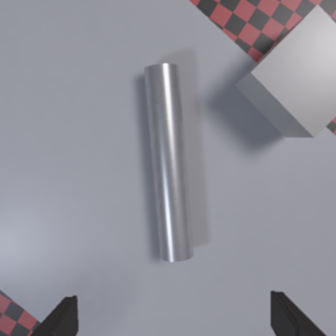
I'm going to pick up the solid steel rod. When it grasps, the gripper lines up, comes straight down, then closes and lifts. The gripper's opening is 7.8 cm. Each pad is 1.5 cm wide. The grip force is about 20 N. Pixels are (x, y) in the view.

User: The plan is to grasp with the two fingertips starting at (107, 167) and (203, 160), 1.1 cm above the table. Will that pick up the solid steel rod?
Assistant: Yes.
